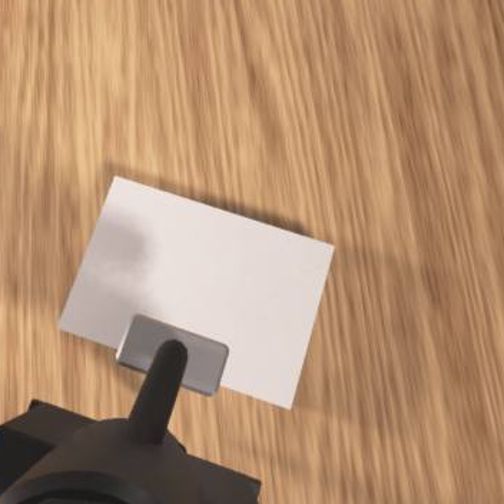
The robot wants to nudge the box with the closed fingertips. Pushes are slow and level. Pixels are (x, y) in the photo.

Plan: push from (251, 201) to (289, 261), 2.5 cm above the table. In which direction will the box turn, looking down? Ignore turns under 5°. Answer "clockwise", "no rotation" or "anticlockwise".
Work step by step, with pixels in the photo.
In the photo, it goes mostly down.
The center of mass is at (197, 288).
The push's line passes right of the center of mass.
Pushing down, right of the center of mass, turns it clockwise.
Answer: clockwise
